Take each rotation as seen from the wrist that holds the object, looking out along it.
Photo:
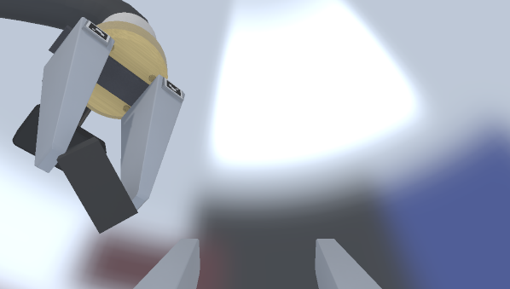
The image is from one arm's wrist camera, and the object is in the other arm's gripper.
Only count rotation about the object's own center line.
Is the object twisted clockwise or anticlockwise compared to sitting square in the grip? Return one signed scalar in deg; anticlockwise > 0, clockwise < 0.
+30
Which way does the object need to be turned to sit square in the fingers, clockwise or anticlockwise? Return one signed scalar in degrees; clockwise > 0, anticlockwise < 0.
+30
